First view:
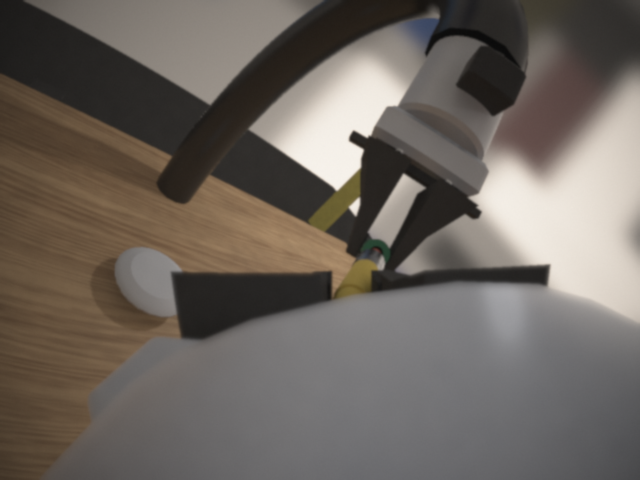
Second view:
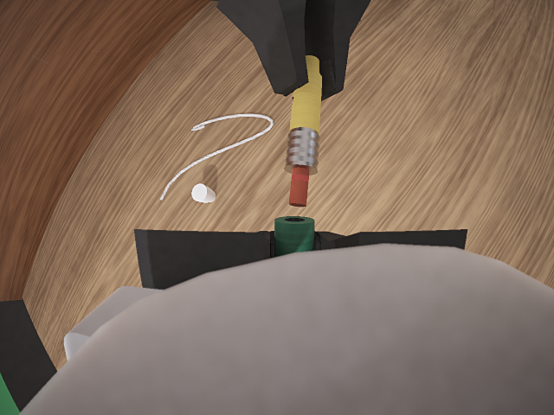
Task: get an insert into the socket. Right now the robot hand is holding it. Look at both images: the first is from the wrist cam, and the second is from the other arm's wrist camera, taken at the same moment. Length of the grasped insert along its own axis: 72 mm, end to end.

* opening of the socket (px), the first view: (376, 253)
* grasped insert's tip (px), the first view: (374, 254)
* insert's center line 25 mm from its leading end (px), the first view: (367, 269)
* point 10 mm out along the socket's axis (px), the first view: (378, 253)
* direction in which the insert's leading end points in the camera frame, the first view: [0.30, -0.22, 0.93]
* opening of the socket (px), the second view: (294, 219)
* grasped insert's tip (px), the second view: (297, 205)
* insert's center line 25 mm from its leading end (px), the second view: (303, 146)
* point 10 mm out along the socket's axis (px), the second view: (295, 194)
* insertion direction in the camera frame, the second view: [-0.01, 0.99, 0.15]
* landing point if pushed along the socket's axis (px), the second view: (297, 219)
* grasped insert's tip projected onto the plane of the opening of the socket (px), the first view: (373, 254)

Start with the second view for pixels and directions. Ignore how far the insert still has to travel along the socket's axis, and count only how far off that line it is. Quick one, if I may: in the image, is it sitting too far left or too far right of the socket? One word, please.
right

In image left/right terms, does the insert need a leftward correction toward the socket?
Yes

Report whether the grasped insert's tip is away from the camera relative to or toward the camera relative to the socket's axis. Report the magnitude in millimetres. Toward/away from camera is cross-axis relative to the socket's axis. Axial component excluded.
1.5 mm away

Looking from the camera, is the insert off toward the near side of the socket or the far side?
Far side

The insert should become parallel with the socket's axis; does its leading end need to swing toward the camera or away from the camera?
away

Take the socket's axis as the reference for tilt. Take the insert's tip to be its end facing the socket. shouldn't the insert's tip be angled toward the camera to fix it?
no

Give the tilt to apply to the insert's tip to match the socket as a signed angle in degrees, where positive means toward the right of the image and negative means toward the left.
+4.8°

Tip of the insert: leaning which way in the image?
Left

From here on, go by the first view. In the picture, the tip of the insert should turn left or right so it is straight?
left
